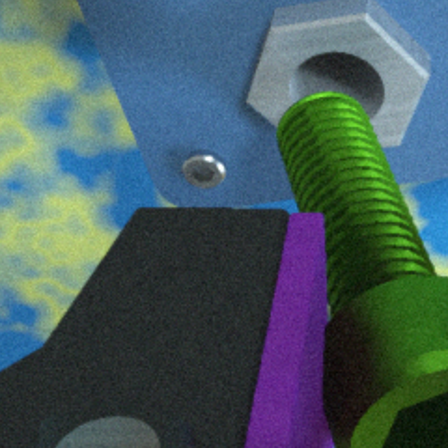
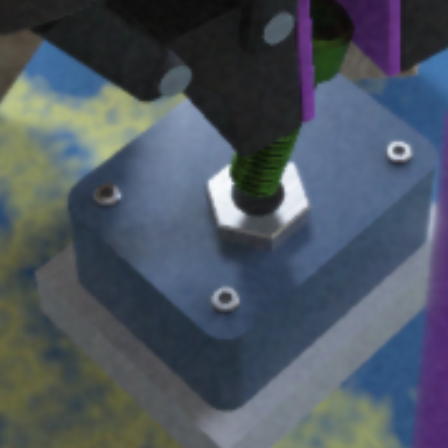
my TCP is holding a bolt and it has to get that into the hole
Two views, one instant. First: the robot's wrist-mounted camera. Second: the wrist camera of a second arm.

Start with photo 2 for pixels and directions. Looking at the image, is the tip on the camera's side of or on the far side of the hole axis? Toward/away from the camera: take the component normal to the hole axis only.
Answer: camera's side

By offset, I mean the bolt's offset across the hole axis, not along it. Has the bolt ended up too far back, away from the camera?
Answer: No

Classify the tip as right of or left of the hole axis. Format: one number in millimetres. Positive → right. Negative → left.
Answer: -0.6

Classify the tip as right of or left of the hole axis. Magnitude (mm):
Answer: left, 0.6 mm

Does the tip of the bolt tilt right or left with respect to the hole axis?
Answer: left

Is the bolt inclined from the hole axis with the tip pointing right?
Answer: no

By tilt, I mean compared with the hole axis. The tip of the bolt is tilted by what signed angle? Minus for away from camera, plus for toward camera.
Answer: +9.6°
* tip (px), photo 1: (321, 128)
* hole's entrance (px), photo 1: (337, 91)
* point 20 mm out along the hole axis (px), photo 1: (317, 249)
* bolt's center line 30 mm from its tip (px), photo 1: (426, 404)
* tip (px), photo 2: (253, 178)
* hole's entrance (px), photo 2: (257, 193)
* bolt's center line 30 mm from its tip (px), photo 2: (308, 25)
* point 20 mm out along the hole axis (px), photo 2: (258, 109)
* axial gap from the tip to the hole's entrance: 4.8 mm
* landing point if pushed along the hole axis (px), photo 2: (253, 198)
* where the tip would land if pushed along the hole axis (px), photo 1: (326, 94)

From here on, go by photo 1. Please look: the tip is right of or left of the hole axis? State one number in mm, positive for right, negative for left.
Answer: -0.9

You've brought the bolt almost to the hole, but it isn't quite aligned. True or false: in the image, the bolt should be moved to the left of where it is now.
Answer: False
